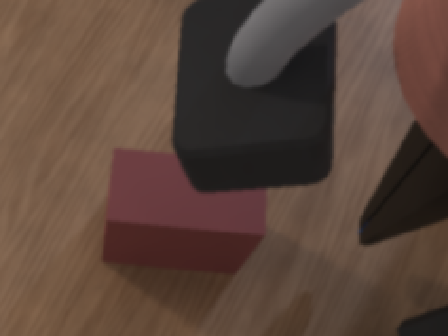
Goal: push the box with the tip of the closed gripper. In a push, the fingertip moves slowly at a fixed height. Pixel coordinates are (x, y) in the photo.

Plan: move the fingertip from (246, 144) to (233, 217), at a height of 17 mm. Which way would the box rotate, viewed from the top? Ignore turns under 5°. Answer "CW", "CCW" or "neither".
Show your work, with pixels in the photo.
In the photo, it goes mostly down.
The center of mass is at (178, 215). Projected to the push's height, it's at (176, 221).
The push's line passes right of the center of mass.
Pushing down, right of the center of mass, turns it clockwise.
Answer: CW
